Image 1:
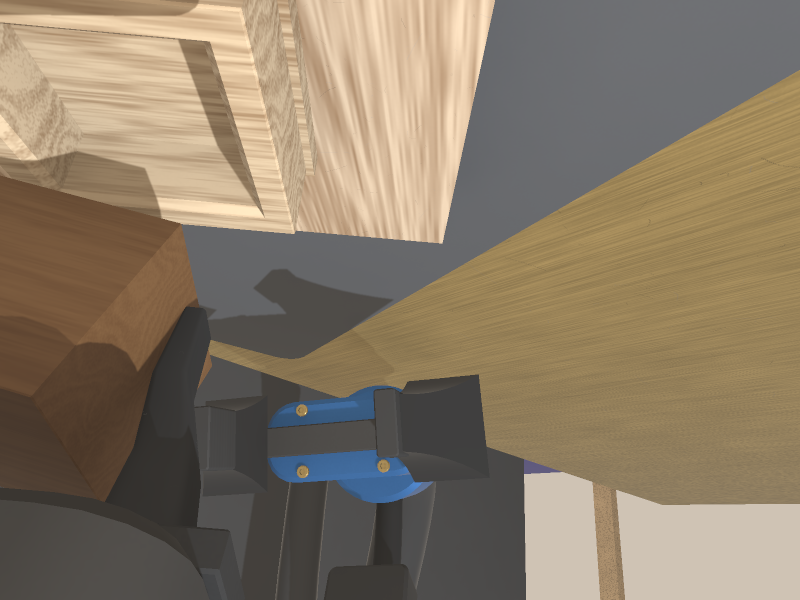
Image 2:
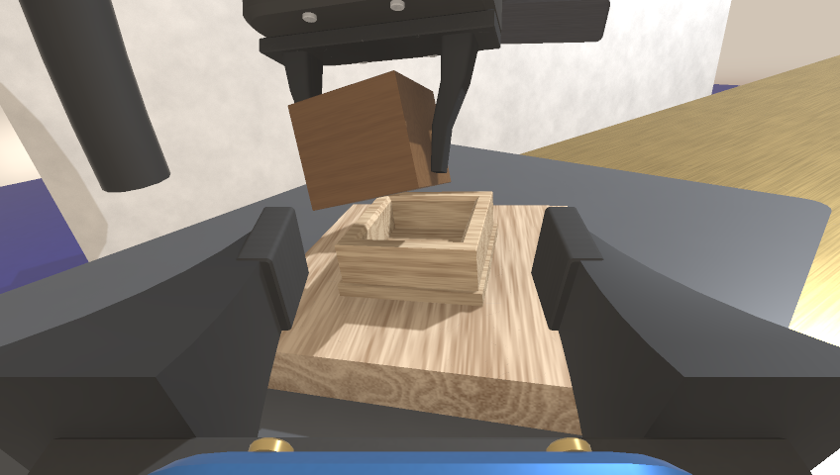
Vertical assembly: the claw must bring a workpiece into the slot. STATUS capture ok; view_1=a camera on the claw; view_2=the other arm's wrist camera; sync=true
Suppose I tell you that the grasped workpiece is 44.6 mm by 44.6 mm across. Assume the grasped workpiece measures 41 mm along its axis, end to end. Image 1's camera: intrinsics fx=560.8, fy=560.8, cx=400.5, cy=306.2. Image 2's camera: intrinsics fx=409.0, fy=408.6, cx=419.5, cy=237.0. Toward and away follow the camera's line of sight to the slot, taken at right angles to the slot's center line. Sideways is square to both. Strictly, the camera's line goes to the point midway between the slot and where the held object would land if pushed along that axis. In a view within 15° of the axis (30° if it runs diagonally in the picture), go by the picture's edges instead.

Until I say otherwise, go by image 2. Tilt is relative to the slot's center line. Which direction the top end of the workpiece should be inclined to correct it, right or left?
It should be inclined to the right.

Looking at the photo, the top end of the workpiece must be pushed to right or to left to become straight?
right

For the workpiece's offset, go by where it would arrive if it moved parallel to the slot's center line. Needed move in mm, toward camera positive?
-19 mm

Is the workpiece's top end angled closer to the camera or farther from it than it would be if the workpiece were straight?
It's angled farther from the camera.

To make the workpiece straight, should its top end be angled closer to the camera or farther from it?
It should be angled closer to the camera.

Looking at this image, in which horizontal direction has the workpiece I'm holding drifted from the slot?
To the left.

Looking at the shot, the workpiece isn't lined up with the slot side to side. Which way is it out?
Left

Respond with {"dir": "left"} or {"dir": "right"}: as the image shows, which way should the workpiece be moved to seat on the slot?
{"dir": "right"}
